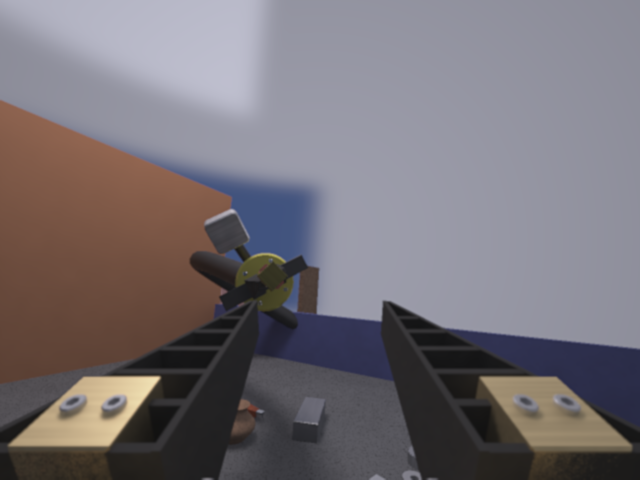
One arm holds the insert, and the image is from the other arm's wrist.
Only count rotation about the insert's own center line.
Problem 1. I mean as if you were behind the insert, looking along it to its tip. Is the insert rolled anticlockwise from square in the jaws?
No
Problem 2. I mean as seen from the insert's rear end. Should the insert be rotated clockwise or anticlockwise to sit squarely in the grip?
Anticlockwise
